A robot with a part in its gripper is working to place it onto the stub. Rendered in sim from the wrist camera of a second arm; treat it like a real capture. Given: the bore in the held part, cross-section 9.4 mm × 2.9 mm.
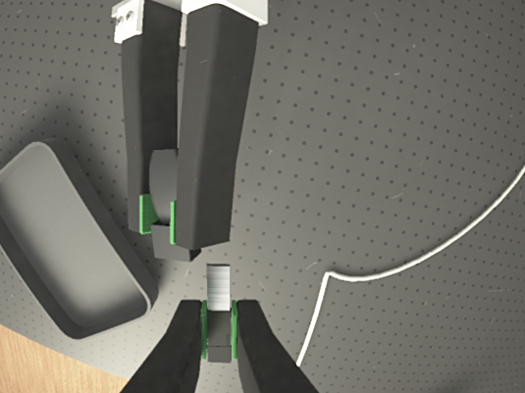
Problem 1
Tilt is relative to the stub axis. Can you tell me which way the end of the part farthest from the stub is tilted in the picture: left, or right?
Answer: Left

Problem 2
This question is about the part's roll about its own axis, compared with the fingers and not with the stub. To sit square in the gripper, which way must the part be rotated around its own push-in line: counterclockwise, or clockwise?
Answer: It must be rotated clockwise, by 21 degrees.

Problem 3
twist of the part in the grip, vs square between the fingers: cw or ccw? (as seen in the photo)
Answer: ccw

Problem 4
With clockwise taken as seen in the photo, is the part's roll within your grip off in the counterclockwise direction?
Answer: Yes

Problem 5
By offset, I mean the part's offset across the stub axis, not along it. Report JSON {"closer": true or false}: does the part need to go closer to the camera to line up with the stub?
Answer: {"closer": true}

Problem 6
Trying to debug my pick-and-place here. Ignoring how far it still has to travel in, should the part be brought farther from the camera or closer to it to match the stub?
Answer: Closer

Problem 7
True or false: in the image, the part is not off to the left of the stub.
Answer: False

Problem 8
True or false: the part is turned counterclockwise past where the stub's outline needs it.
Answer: False

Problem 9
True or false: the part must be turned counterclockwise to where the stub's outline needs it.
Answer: True
